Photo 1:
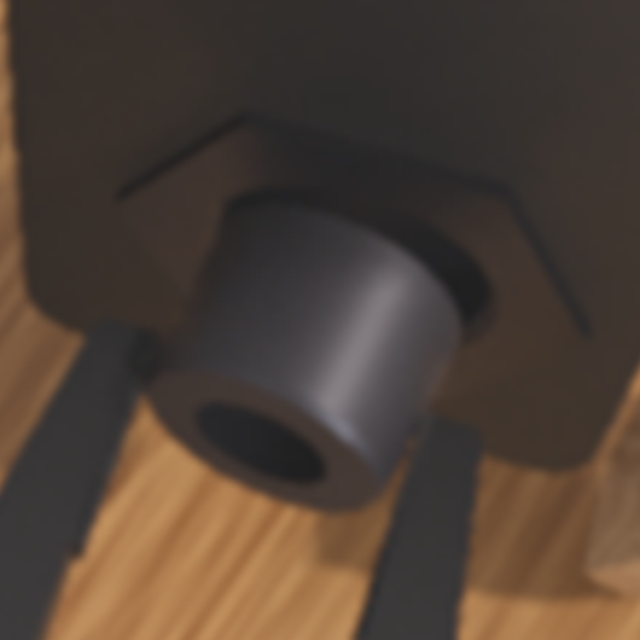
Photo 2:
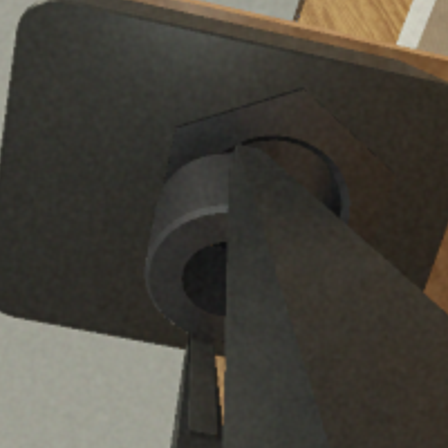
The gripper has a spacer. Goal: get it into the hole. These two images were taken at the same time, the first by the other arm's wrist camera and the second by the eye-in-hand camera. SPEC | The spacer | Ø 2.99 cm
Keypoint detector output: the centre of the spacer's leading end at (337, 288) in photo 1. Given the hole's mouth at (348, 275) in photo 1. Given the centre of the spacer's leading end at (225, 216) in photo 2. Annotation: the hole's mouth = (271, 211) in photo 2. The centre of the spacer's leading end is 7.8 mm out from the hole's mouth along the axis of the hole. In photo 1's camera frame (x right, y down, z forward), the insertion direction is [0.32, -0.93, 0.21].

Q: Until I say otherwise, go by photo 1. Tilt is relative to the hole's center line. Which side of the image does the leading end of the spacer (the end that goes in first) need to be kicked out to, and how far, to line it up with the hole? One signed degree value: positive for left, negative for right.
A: 7°
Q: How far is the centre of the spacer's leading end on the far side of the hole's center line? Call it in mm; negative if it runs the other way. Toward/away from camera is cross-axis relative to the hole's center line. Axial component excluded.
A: -11.1
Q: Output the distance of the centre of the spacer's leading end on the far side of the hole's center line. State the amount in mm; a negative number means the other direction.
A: -11.1
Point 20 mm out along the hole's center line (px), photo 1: (298, 425)
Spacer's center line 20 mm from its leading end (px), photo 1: (263, 438)
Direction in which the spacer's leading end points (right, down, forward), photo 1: [0.43, -0.88, 0.19]
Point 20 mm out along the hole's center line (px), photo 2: (283, 255)
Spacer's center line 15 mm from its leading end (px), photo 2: (226, 260)
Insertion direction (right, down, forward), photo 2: [0.00, -0.25, 0.97]
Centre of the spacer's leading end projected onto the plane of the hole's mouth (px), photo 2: (223, 201)
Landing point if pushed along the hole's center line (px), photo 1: (357, 228)
